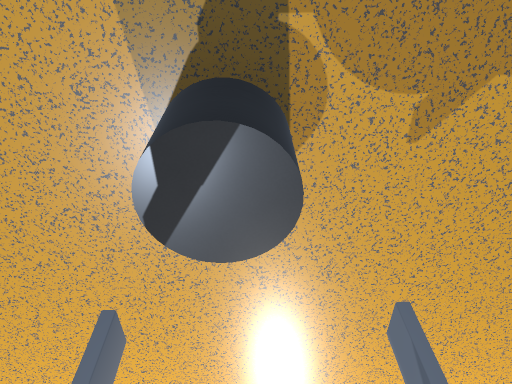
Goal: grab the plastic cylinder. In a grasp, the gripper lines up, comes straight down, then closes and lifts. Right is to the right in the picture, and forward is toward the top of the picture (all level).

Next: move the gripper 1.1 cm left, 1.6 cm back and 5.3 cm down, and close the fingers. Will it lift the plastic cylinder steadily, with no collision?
No
